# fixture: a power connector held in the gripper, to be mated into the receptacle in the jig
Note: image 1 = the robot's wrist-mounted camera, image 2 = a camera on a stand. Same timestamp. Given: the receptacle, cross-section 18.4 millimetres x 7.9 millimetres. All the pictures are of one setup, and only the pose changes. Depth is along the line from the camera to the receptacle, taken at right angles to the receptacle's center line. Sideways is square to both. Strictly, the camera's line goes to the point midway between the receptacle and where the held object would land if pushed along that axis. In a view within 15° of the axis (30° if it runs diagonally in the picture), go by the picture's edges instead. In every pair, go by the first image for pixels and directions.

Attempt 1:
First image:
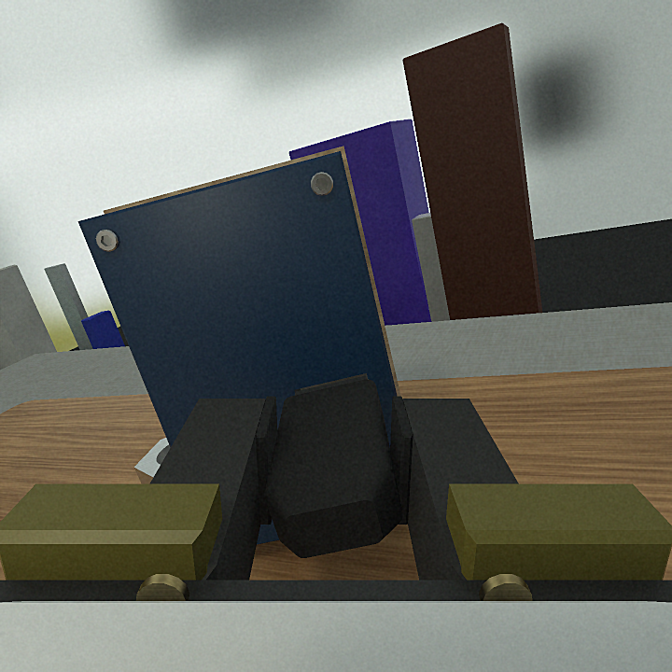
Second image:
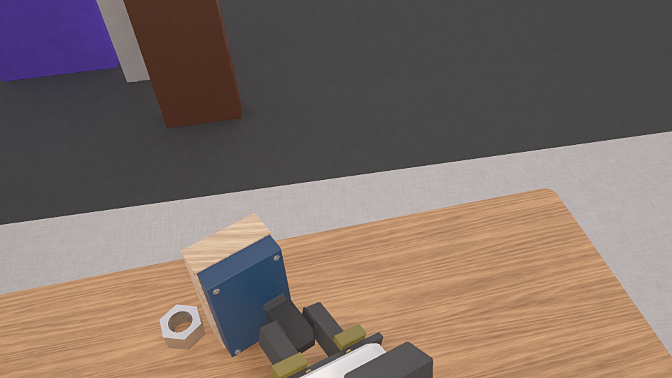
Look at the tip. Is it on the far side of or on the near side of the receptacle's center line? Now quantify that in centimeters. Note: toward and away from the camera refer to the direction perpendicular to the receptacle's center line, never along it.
Far side, 0.01 cm
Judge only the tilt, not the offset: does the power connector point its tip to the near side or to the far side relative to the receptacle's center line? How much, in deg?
0 deg
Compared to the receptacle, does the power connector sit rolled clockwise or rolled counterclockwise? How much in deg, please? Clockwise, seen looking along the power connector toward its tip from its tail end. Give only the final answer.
0 deg
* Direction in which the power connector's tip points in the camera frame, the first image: [0.00, -0.33, 0.94]
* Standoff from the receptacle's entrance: 0.01 cm

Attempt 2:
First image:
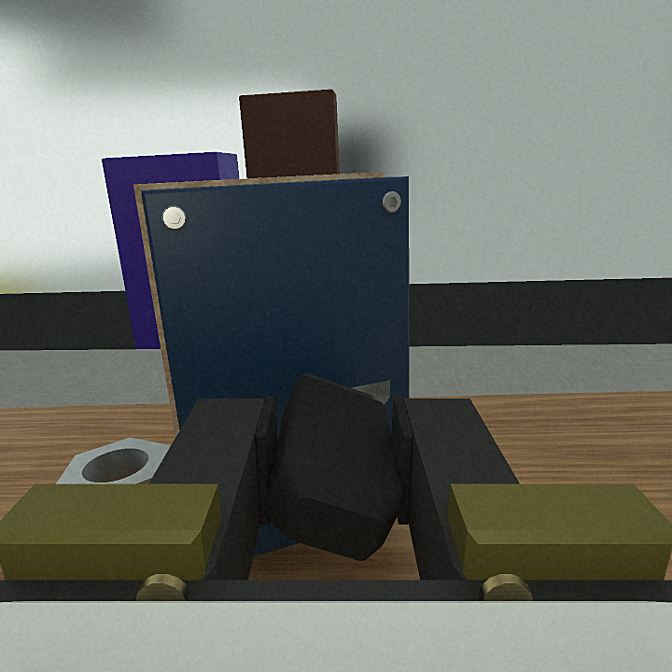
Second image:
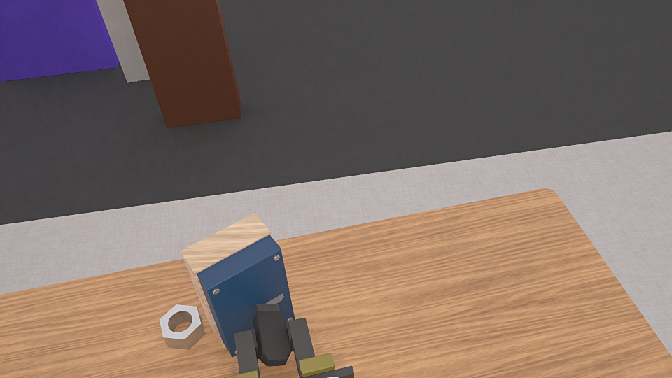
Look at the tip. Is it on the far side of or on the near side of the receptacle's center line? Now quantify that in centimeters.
Near side, 0.79 cm
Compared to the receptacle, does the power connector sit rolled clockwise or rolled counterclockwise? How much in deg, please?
Clockwise, 23 deg
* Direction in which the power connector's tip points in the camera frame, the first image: [0.00, -0.33, 0.94]
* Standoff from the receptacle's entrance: 0.30 cm

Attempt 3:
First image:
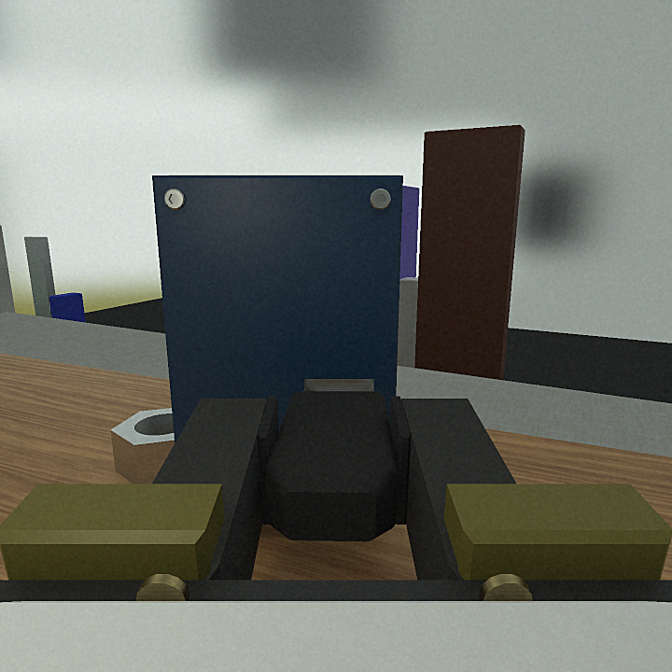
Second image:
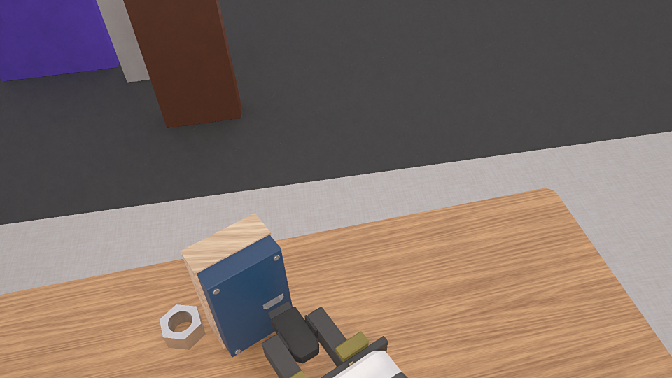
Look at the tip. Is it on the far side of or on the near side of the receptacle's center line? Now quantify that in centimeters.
Far side, 0.01 cm
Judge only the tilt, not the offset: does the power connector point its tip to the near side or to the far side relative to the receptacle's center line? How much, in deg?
Far side, 1 deg
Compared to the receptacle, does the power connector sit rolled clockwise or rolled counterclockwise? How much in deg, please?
Counterclockwise, 1 deg
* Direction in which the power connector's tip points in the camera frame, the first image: [0.04, -0.24, 0.97]
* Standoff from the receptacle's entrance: 0.82 cm
